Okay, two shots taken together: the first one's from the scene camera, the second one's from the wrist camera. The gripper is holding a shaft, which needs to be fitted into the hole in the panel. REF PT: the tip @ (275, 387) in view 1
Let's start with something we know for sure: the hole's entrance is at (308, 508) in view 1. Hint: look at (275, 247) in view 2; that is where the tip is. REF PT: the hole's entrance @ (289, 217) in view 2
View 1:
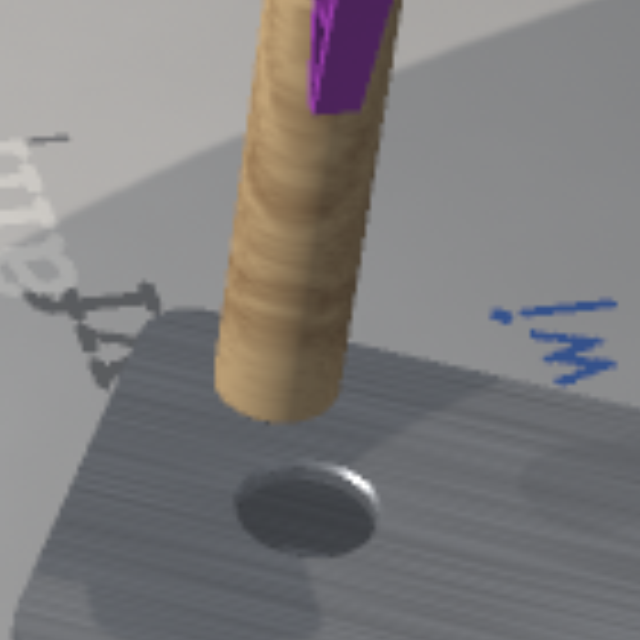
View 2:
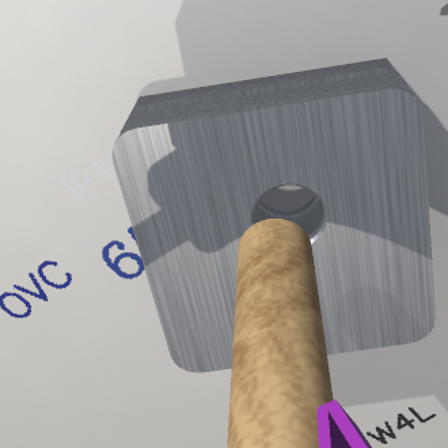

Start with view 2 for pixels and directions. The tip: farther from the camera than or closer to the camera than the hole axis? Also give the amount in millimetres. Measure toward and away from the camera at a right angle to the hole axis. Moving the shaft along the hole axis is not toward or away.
closer, 7.0 mm
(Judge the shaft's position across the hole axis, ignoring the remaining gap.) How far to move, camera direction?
7.0 mm away from the camera.
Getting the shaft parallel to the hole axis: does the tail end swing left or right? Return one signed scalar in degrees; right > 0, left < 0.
0
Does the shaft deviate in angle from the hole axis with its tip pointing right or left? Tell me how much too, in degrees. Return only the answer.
0 degrees
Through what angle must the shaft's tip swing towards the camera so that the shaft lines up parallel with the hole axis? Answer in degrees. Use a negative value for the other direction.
0
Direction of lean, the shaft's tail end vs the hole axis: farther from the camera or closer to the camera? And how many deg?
0 degrees
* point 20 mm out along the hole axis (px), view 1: (322, 415)
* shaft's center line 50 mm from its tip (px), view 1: (313, 134)
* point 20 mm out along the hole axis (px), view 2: (292, 253)
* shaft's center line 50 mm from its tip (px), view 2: (280, 388)
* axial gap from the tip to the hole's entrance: 26.9 mm
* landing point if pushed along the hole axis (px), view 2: (273, 199)
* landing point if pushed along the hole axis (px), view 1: (257, 513)
